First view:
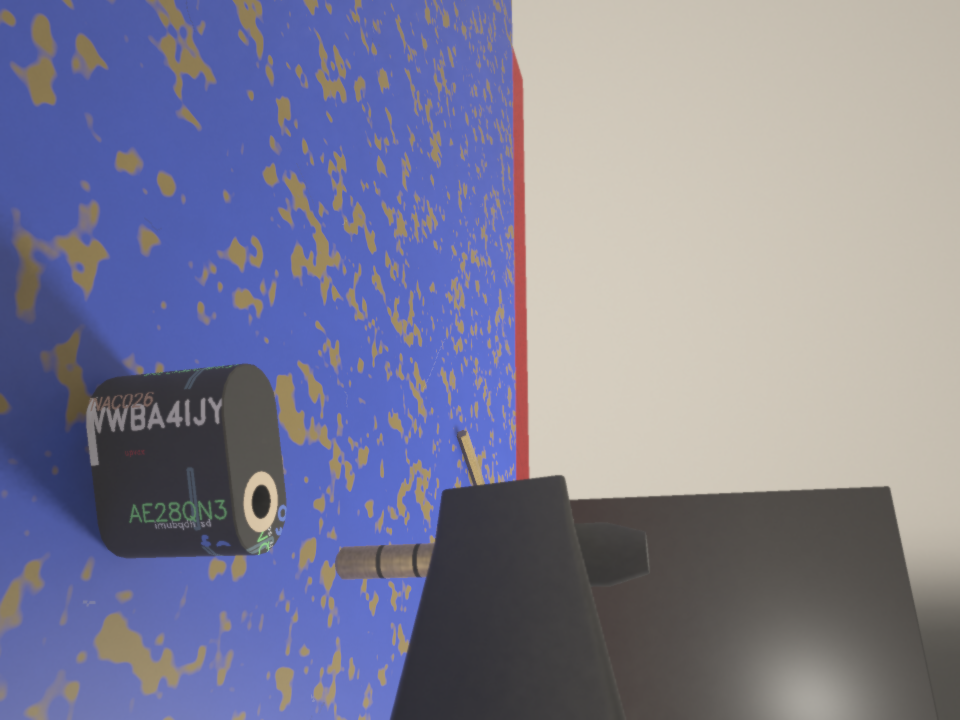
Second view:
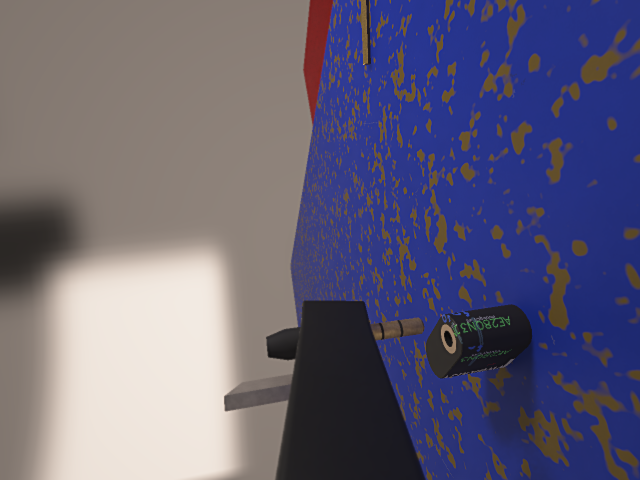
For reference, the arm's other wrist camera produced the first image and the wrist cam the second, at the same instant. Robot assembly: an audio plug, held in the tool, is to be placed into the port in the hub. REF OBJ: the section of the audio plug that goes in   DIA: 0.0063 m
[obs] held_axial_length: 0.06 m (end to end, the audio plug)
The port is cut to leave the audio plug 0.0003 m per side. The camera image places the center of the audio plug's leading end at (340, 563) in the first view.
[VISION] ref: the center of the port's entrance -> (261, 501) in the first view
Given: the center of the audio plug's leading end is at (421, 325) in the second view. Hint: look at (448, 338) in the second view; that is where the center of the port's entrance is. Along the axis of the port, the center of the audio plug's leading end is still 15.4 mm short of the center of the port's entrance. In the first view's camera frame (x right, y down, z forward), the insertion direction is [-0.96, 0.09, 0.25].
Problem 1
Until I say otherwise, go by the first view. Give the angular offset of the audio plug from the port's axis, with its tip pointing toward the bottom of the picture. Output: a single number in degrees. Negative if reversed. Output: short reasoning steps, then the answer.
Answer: Tip at (340, 563)
50 mm back along its center line: (589, 554)
If it were straight, that would be at (589, 557)
The difference has a component of 3.1 px toward the top of the picture
At about 5.67 px/mm, that's 3.1 / 5.67 = 0.5 mm
Its back end leans asin(0.5 / 50) = 1° that way, so its tip points toward the bottom of the picture
=> 1
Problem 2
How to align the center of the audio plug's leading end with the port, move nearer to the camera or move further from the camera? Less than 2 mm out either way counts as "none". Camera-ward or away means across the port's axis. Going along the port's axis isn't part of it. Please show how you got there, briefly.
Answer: The first view: tip at (340, 563), port at (261, 501)
The second view: tip at (421, 325), port at (448, 338)
Let g be the gap along the axis, d the offset away from the first view's camera, and s the offset downward in the first view
s ≈ 12.6 mm
In the first view it looks 15.2 mm out along the axis: 0.84 g + 0.54 d - 0.03 s = 15.2
In the second view it looks -6.5 mm across the axis (down is positive): -0.99 d - 0.13 s = -6.5
Solving: g = 15.4 mm, d = 4.9 mm
=> nearer
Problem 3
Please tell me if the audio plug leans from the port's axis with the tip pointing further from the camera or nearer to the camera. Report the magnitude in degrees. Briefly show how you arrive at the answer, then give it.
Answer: Tip at (340, 563)
50 mm back along its center line: (589, 554)
If it were straight, that would be at (589, 557)
The difference has a component of 0.5 px further from the camera
At about 0.73 px/mm, that's 0.5 / 0.73 = 0.7 mm
Its back end leans asin(0.7 / 50) = 1° that way, so its tip points nearer to the camera
=> nearer, 1°
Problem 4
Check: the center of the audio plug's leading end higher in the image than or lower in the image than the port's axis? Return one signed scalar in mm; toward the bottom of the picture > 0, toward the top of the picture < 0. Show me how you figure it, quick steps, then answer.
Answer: Tip at (340, 563), port at (261, 501)
Gap along the axis ≈ 15.4 mm
Pushed straight in, it lands at (272, 564)
Its miss has a component of 63.5 px toward the bottom of the picture
Scale that way ≈ 5.02 px/mm
Offset = 63.5 / 5.02 = 12.6 mm
=> 12.6
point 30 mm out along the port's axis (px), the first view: (398, 495)
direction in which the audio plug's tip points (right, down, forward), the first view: [-0.97, 0.10, 0.23]
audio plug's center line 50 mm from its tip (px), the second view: (295, 343)
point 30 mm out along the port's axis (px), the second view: (381, 349)
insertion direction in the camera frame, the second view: [0.98, -0.11, 0.16]
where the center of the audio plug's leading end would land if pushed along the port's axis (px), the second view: (457, 319)
